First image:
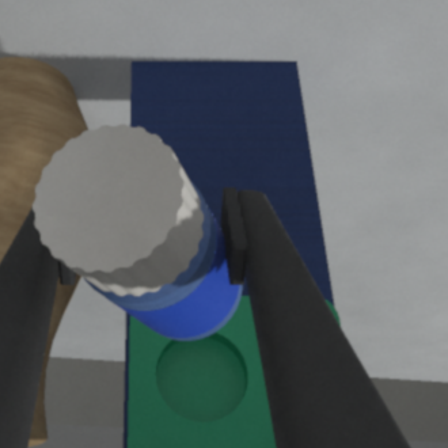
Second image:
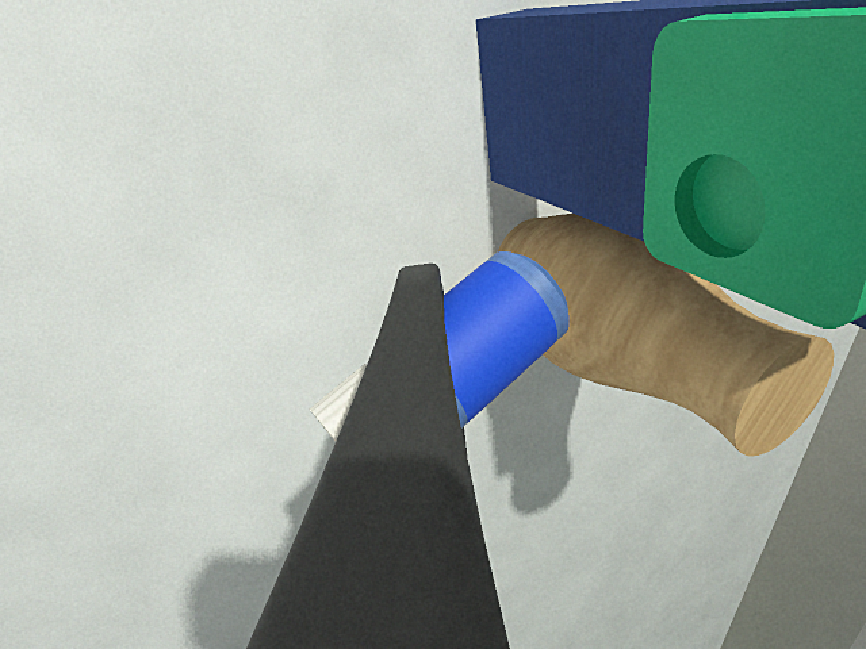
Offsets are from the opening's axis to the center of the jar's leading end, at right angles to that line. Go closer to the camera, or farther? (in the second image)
Closer.
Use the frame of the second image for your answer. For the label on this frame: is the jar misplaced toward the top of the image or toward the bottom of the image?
Bottom
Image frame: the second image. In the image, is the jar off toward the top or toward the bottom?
Bottom
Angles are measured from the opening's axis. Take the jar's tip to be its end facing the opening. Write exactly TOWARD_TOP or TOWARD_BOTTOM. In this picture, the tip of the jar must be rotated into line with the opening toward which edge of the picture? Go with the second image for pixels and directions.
TOWARD_BOTTOM
